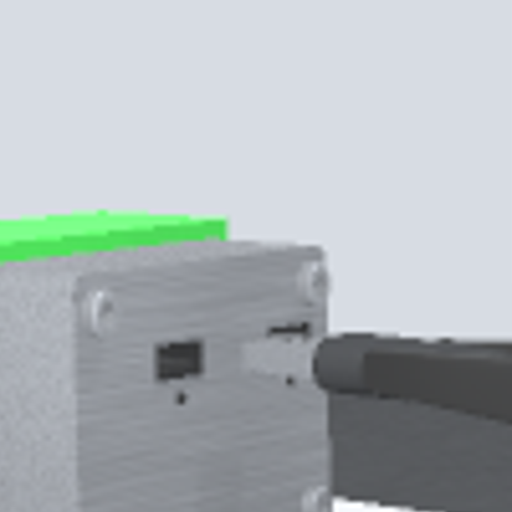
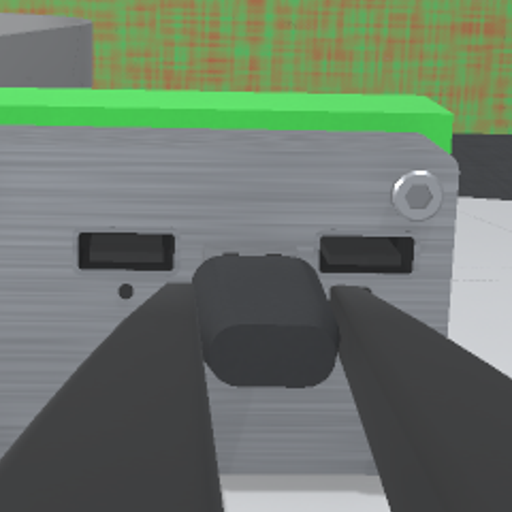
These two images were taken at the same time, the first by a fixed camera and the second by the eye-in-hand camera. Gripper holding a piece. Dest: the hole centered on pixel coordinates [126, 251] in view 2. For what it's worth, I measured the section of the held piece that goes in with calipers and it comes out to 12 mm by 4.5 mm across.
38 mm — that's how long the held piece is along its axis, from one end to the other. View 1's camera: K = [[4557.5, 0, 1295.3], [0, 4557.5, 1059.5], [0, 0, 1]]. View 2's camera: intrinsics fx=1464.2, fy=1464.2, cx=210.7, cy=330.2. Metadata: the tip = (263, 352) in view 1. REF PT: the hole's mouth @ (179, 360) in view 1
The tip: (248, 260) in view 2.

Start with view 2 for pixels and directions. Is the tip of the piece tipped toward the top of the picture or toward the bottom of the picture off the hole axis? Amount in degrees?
2° up
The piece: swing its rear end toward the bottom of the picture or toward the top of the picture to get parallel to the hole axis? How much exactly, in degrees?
2° up
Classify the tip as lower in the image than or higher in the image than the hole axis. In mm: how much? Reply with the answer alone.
0.3 mm lower
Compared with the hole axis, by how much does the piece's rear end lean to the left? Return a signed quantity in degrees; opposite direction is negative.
1
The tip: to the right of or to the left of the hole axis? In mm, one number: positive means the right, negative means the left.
15.6
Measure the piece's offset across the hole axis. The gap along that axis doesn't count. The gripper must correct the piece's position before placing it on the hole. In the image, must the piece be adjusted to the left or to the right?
To the left
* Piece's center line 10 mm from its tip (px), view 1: (325, 359)
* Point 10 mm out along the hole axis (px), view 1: (241, 365)
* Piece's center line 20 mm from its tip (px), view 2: (260, 306)
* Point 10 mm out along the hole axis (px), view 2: (126, 269)
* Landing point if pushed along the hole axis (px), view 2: (245, 252)
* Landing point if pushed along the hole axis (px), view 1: (234, 350)
